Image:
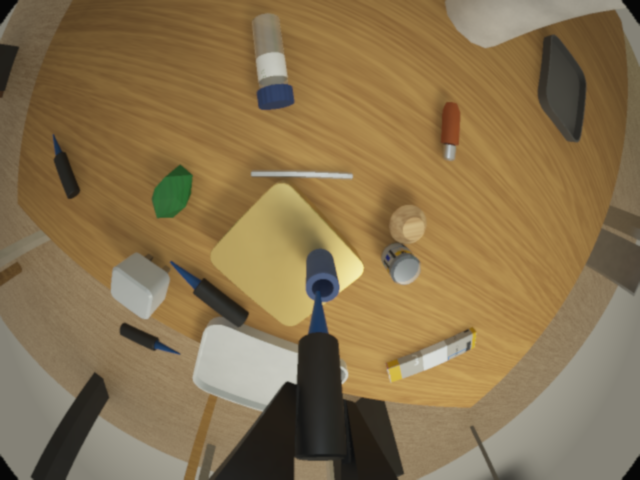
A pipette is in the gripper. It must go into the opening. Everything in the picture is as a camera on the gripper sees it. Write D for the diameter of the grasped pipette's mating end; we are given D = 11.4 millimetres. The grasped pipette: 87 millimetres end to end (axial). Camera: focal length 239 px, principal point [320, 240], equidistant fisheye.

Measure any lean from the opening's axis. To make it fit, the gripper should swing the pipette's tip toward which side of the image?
Left
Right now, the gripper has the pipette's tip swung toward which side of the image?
Right
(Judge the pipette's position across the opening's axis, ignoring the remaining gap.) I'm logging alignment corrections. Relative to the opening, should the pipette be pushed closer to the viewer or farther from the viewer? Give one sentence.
It should be pushed farther from the viewer.
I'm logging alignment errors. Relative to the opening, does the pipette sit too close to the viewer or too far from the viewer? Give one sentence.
It sits too close to the viewer.
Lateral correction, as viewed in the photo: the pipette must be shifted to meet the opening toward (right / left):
Right
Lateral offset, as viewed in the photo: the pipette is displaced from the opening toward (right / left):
Left
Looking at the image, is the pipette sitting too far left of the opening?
Yes
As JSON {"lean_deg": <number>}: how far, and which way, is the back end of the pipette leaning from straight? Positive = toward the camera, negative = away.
{"lean_deg": -12}
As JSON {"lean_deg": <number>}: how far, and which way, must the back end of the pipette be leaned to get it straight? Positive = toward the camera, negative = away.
{"lean_deg": 12}
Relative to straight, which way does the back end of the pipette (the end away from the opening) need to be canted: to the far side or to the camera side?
Camera side
